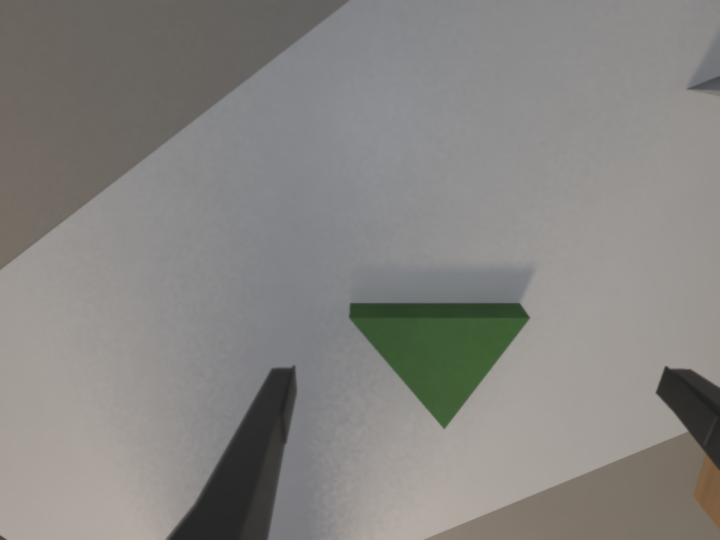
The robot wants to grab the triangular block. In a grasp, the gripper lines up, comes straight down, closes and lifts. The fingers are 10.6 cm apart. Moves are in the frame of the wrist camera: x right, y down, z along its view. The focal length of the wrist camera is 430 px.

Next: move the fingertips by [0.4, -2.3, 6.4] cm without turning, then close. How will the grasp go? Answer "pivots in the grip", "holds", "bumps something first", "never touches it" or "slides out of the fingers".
never touches it

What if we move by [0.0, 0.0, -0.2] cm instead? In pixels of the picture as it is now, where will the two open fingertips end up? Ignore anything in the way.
[295, 380] and [664, 381]

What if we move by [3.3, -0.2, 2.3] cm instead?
[400, 356] and [708, 356]
